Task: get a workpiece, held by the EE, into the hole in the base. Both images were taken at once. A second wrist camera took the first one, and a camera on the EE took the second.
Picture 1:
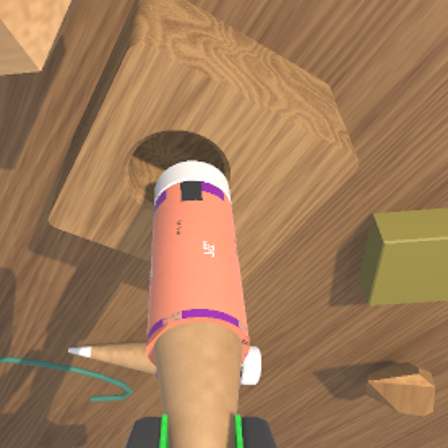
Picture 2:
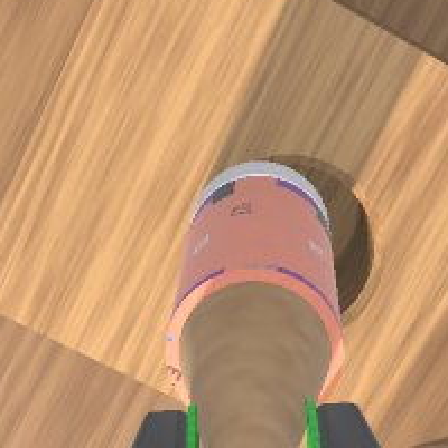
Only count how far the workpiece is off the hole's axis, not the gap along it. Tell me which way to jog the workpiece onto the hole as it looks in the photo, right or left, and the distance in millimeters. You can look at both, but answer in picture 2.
Right, 3.8 millimeters

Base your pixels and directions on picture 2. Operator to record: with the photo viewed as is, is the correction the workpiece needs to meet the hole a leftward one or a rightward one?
Rightward

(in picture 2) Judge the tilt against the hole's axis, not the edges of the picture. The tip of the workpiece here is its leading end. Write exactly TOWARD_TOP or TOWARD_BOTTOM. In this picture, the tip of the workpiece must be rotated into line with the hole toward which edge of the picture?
TOWARD_BOTTOM

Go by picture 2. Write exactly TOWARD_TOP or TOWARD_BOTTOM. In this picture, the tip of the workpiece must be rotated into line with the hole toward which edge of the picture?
TOWARD_BOTTOM

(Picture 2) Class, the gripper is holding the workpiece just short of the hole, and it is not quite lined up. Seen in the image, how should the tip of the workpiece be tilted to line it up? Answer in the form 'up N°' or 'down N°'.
down 3°

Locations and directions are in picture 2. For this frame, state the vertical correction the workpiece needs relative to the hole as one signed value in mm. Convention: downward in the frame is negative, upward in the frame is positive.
-3.6 mm

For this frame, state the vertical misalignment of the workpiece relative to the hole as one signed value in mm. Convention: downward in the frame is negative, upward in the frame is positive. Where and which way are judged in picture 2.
+3.6 mm

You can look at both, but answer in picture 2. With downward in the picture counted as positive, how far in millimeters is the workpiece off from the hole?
-3.6 mm
